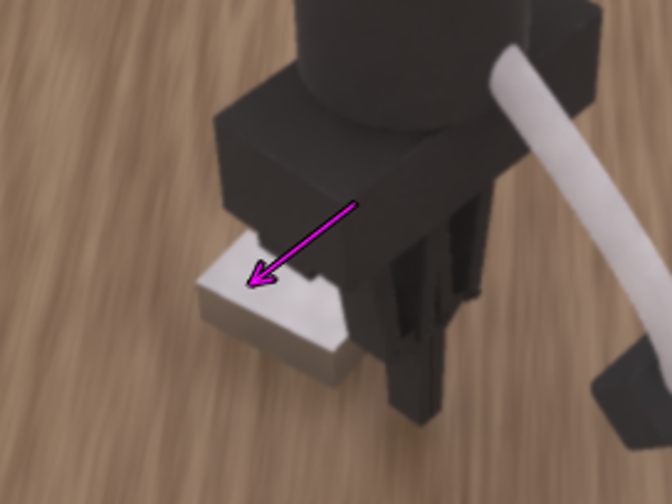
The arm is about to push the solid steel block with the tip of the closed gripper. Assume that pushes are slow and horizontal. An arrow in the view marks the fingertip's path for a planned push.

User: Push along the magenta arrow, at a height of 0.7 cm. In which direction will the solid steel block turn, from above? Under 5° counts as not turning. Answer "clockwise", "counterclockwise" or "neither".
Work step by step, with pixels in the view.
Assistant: The push goes from (354, 204) to (251, 283).
In the view, it goes mostly left.
The center of mass is at (290, 307). Projected to the push's height, it's at (291, 315).
The push's line passes above the center of mass.
Pushing left, above the center of mass, turns it counterclockwise.
Answer: counterclockwise
